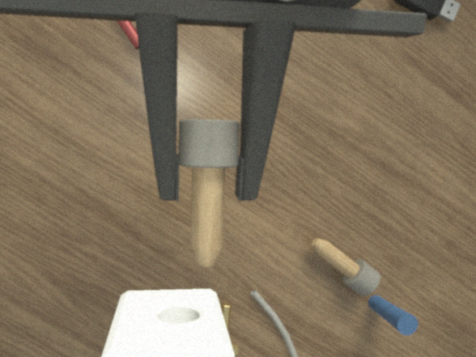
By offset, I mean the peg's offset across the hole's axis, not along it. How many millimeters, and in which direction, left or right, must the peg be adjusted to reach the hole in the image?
8.4 mm, left
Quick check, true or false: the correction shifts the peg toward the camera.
True
